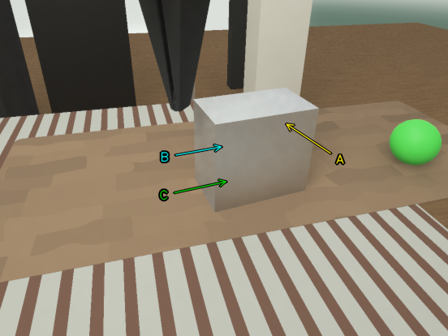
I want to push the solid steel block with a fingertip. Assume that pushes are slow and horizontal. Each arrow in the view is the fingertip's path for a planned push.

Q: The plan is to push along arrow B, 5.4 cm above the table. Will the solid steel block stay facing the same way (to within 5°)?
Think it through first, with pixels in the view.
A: The push goes from (175, 155) to (221, 146).
In the view, it goes mostly right.
The center of mass is at (251, 146). Projected to the push's height, it's at (252, 141).
The push's line passes through the center of mass.
Pushing right, through the center of mass, slides it with almost no turn.
Answer: Yes
